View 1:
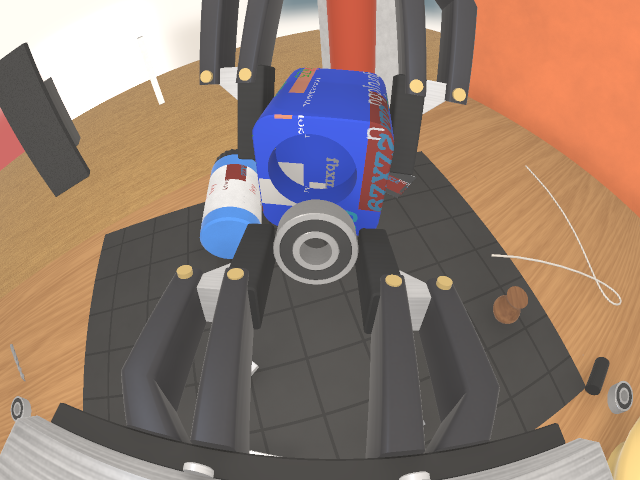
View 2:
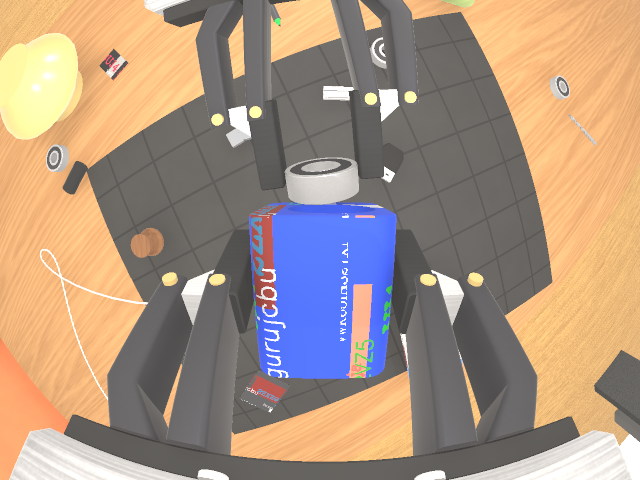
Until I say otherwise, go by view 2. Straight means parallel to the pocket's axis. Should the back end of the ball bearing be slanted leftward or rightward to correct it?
It should be slanted rightward.
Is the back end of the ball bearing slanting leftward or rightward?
It slants leftward.
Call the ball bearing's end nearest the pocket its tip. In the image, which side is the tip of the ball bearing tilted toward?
Right
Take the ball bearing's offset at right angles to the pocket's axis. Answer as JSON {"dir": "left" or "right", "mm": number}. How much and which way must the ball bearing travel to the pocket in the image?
{"dir": "right", "mm": 3.0}
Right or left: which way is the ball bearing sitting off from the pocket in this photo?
left
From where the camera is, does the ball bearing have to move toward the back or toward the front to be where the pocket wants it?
front
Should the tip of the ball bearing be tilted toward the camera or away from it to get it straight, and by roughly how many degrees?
Toward the camera, 17°
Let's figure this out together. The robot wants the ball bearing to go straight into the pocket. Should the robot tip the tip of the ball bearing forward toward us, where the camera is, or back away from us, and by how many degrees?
Forward toward us, 17 degrees.
